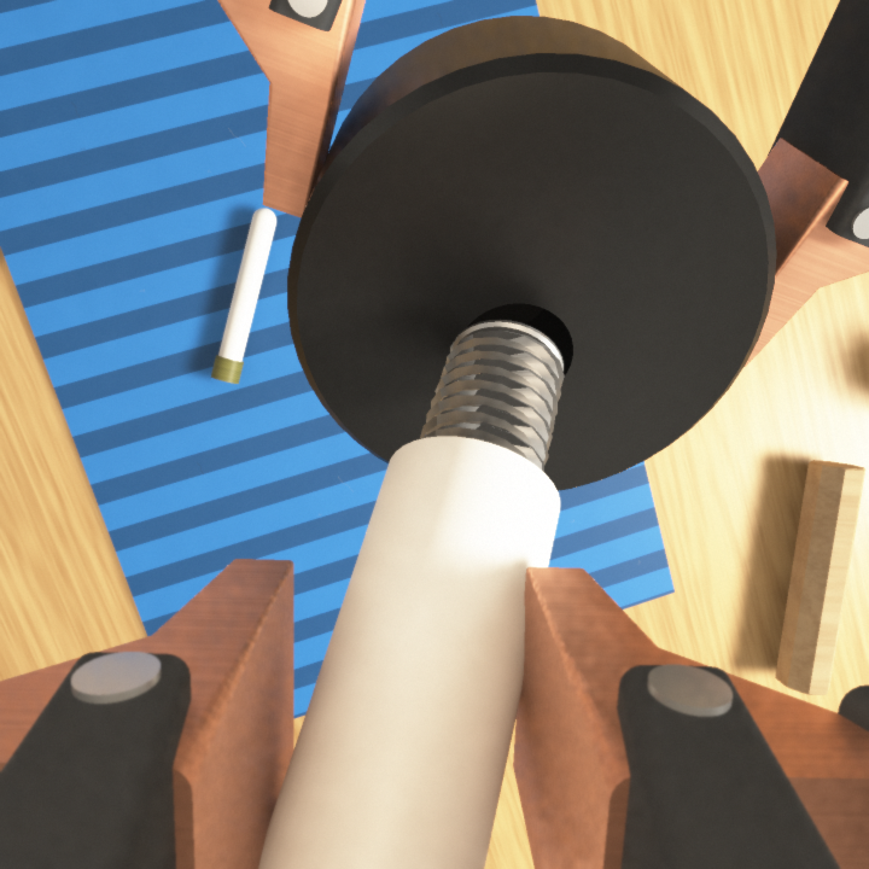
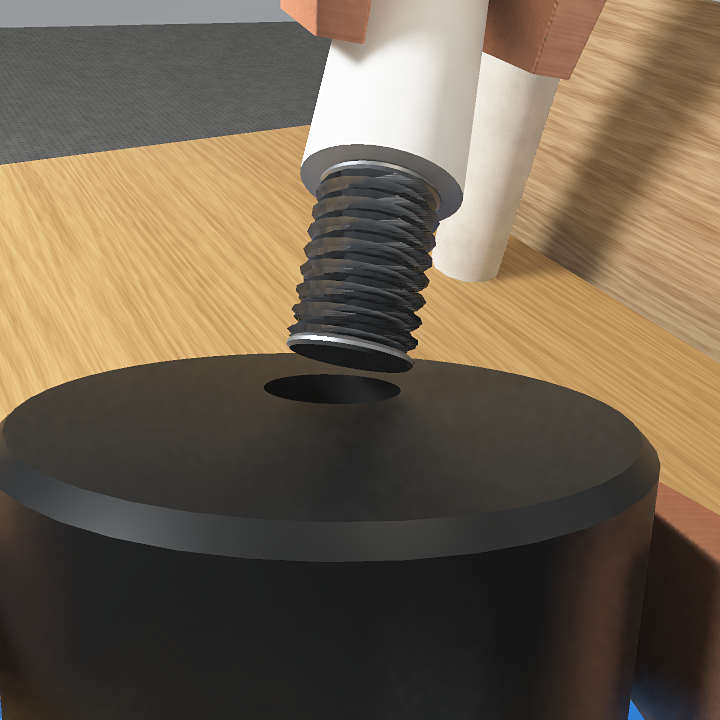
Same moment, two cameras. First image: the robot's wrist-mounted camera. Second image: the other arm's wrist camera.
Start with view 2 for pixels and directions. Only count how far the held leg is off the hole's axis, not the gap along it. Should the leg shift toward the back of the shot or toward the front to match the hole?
Toward the back
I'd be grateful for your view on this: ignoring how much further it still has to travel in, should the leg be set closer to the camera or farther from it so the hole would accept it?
farther
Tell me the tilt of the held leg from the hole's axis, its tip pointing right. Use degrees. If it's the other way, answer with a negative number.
-9
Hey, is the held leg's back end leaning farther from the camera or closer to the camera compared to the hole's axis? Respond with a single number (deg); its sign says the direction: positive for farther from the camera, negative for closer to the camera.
18
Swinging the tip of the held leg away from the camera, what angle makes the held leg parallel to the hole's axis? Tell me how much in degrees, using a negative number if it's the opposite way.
18
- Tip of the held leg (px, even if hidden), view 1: (507, 360)
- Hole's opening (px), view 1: (514, 356)
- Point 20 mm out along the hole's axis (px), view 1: (529, 446)
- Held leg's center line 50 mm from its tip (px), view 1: (404, 740)
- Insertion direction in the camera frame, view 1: [0.00, -0.62, 0.78]
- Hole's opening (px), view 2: (332, 387)
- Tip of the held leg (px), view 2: (349, 359)
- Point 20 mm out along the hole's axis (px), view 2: (337, 219)
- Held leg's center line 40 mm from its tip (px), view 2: (404, 62)
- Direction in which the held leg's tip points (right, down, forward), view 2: [-0.18, 0.97, -0.16]
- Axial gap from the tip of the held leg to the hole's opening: 4 mm
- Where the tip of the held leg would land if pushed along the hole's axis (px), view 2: (348, 389)
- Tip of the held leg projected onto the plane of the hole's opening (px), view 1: (505, 346)
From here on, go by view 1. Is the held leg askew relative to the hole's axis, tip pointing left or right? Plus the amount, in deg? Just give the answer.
Right, 17°
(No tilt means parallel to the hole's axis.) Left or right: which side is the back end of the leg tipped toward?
Left
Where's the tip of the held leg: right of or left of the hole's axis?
Left
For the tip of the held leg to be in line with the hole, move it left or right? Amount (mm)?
Right, 1 mm
